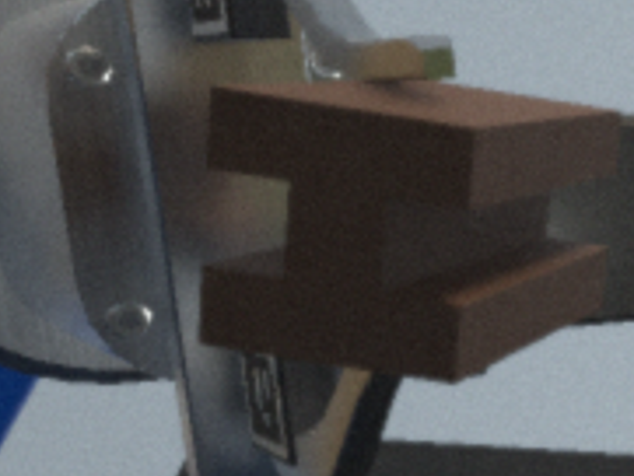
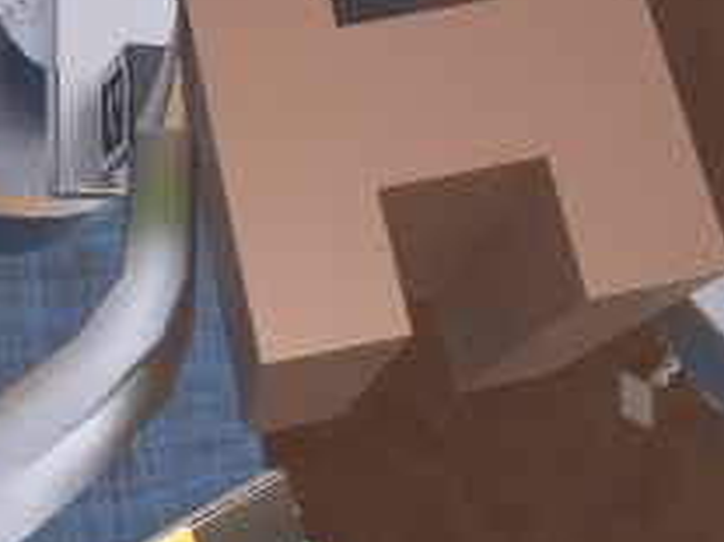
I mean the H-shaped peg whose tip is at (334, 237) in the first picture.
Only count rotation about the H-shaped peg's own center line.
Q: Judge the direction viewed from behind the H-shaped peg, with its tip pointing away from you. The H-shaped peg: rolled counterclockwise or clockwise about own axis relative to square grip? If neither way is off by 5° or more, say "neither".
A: Counterclockwise

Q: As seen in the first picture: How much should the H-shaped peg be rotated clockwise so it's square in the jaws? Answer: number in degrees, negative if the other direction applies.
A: -11

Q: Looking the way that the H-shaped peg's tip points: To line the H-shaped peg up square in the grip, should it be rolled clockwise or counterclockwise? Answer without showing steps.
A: Clockwise
